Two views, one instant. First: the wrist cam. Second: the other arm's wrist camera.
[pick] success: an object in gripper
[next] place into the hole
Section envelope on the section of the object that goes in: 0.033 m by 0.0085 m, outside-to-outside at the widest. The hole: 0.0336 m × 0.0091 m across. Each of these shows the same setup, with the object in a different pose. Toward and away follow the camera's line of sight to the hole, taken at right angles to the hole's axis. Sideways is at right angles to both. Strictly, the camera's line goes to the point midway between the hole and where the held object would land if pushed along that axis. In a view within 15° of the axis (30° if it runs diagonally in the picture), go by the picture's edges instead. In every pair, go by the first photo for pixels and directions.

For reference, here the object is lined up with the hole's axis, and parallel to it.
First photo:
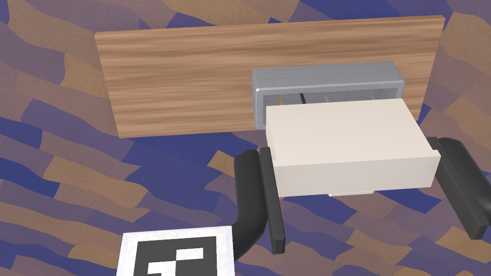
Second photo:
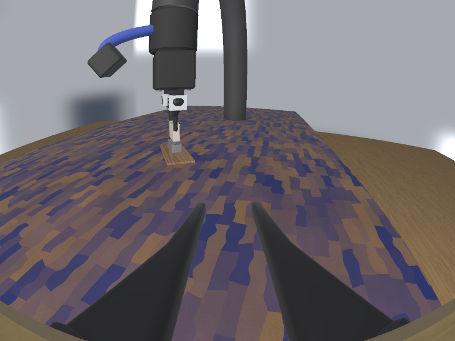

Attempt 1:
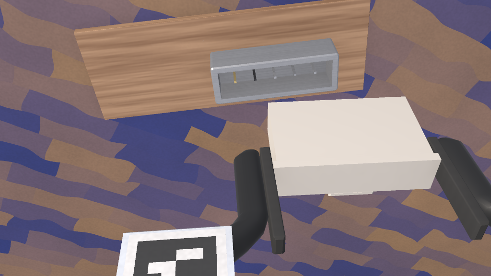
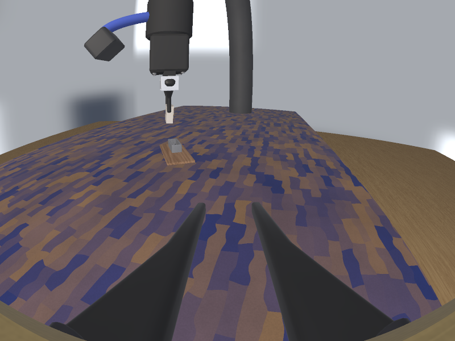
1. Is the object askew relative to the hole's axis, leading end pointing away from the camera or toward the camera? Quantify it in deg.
Toward, 3 degrees
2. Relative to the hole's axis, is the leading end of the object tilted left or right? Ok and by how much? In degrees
Right, 2 degrees
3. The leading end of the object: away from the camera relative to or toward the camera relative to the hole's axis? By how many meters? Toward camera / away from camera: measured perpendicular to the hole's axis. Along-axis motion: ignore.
Toward, 0.0024 m

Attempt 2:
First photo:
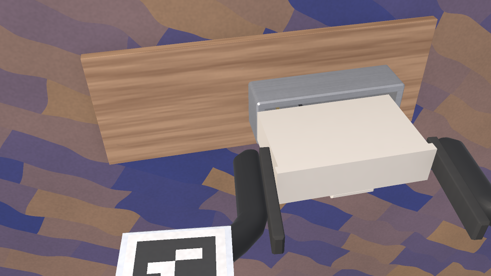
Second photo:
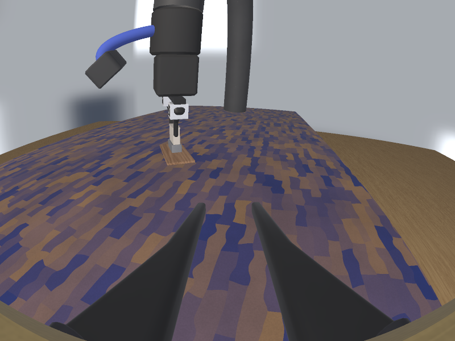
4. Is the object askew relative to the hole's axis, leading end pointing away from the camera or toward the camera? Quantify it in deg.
0 degrees
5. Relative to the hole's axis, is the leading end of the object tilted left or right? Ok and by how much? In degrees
0 degrees
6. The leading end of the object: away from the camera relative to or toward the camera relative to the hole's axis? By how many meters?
Toward, 0.0011 m

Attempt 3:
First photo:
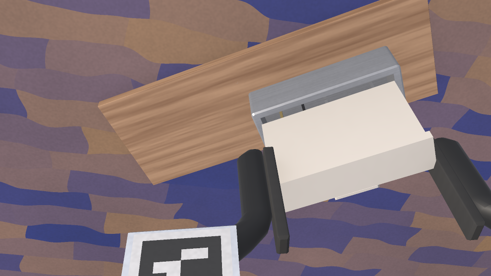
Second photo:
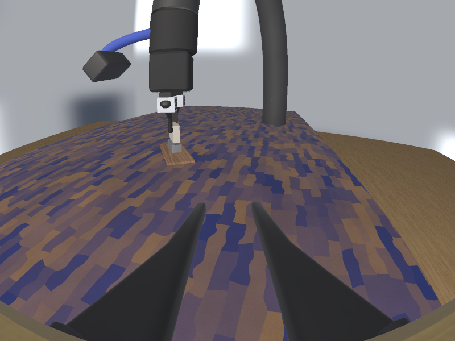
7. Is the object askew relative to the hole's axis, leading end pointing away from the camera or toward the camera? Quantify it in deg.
0 degrees
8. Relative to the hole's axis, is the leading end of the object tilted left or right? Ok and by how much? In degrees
0 degrees

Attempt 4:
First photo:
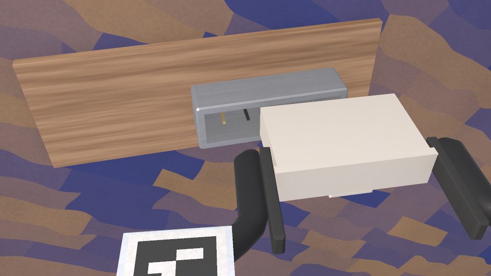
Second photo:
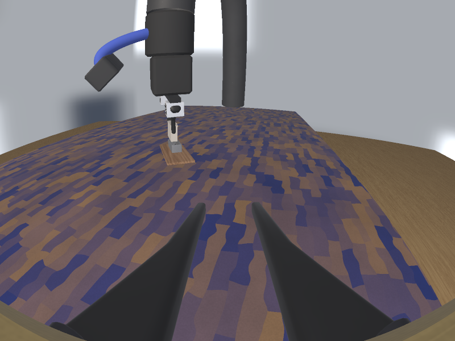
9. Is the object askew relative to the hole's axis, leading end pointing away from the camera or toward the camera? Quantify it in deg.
0 degrees
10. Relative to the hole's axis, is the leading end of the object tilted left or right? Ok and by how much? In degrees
Right, 3 degrees
